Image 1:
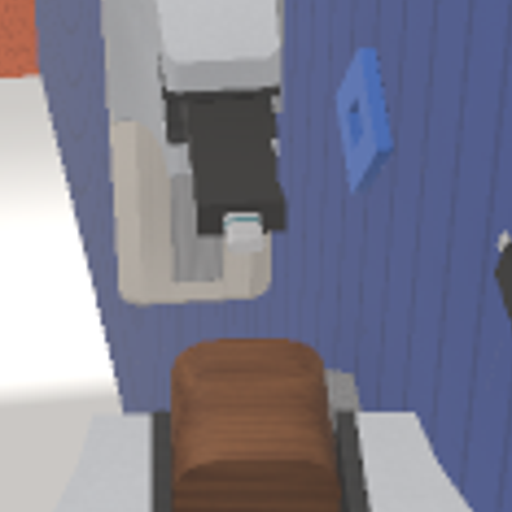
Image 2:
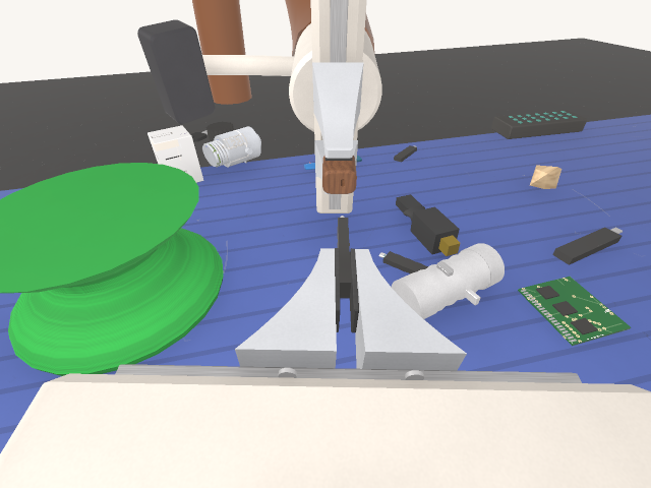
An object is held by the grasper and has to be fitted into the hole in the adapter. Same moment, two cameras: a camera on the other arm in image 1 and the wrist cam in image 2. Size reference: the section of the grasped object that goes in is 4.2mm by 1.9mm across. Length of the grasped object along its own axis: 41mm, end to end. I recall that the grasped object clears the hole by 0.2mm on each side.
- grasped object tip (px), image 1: [246, 246]
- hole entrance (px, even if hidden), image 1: [240, 408]
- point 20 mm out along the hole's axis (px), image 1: [232, 280]
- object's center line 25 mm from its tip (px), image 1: [225, 120]
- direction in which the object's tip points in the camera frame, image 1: [0.06, 0.66, -0.75]
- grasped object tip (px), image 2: [342, 219]
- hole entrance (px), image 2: [342, 182]
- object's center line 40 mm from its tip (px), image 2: [344, 288]
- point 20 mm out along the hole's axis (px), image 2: [344, 209]
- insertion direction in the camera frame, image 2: [0.00, -0.73, 0.69]
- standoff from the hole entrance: 24.6 mm
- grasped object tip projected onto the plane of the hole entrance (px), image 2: [340, 185]
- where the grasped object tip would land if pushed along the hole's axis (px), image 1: [258, 400]
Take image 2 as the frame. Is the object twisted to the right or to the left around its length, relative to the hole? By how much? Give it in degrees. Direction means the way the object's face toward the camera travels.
Unclear from this view: somewhere between 18.0 deg left and 11.0 deg right. I'd look again from closer, or from another side.
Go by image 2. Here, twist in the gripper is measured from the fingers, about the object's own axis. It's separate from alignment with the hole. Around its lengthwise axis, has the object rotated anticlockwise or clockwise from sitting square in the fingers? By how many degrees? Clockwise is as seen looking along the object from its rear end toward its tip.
Unclear from this view: probably between 8.0 deg clockwise and 20.0 deg anticlockwise. I'd look again from closer, or from another side.
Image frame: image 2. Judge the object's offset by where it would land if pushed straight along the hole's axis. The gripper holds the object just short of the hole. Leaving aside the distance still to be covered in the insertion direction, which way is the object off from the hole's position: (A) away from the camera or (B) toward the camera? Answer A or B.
A
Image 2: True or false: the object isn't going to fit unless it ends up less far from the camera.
True
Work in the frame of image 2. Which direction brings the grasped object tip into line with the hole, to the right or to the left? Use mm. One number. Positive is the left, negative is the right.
-1.1
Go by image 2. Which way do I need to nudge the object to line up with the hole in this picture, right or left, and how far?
Right, 1.1 mm
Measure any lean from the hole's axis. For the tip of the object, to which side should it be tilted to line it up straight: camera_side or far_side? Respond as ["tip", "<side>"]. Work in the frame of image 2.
["tip", "camera_side"]
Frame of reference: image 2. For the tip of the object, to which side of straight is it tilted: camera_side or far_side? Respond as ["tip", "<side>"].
["tip", "far_side"]
